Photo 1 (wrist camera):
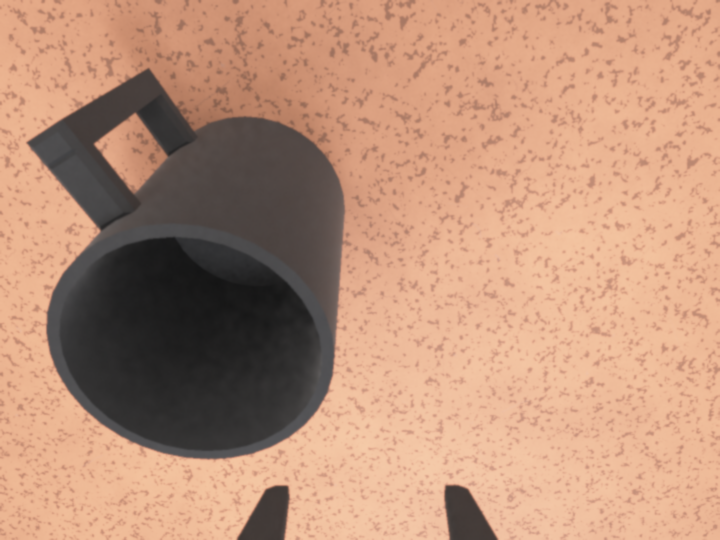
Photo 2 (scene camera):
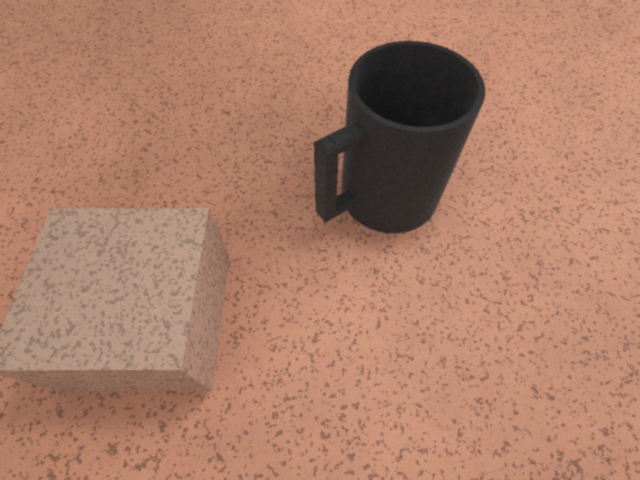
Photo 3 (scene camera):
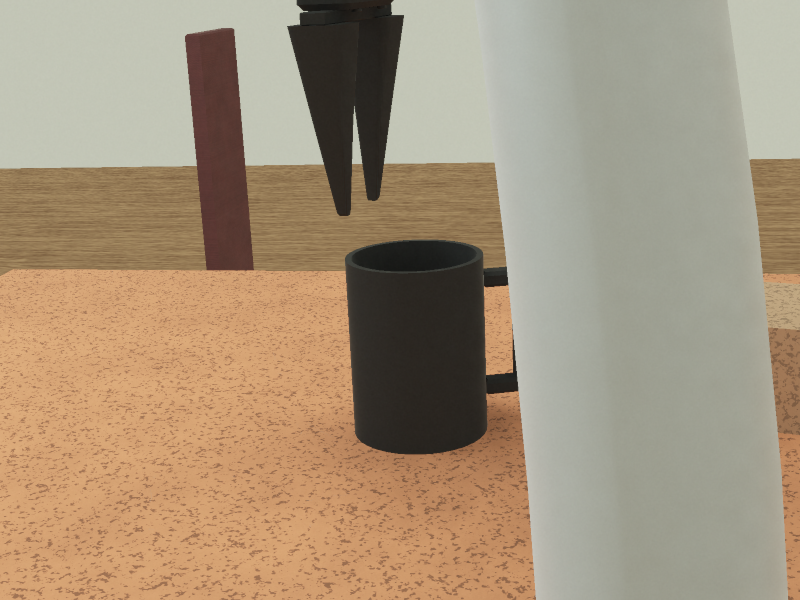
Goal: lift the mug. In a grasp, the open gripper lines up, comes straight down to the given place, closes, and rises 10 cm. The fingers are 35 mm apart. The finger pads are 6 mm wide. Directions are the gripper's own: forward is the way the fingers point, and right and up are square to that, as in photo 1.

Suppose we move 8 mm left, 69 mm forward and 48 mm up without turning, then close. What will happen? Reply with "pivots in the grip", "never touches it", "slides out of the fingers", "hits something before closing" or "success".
hits something before closing

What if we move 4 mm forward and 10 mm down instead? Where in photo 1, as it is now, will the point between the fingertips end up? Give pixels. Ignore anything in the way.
(366, 508)

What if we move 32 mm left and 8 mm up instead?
(223, 464)

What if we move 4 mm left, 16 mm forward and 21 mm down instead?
(353, 501)

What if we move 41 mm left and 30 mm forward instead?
(216, 403)
